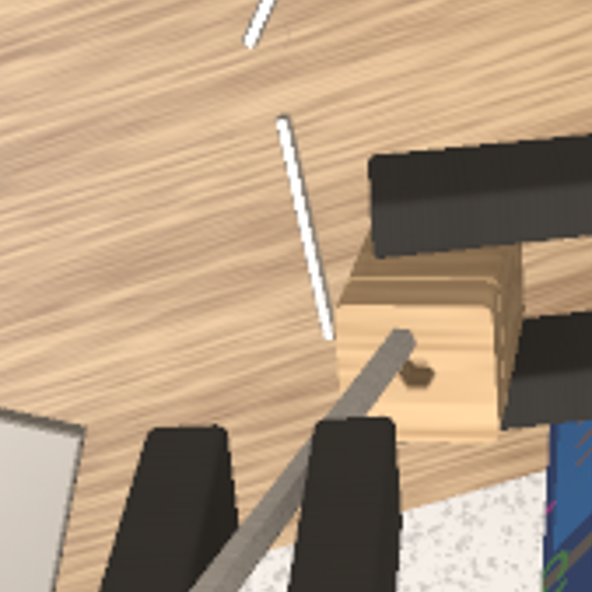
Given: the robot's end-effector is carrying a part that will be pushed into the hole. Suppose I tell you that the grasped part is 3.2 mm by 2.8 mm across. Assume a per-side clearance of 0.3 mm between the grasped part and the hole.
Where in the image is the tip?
(402, 341)

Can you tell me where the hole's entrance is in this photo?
(416, 374)

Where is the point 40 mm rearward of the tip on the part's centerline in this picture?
(229, 571)

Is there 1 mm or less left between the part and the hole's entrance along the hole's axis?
Yes

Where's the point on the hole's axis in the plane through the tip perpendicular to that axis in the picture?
(416, 376)

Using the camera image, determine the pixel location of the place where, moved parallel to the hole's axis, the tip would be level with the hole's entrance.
(403, 338)

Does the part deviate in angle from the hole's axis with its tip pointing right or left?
Right

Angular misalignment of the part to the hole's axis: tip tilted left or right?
Right

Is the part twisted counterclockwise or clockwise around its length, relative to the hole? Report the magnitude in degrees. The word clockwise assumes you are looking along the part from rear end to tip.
Hard to tell from this view: probably between 19° clockwise and 12° counterclockwise. A closer look or another angle would help.

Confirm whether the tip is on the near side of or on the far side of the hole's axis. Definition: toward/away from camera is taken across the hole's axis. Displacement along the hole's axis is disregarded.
Near side

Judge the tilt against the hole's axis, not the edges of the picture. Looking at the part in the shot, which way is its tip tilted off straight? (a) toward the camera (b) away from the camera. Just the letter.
b
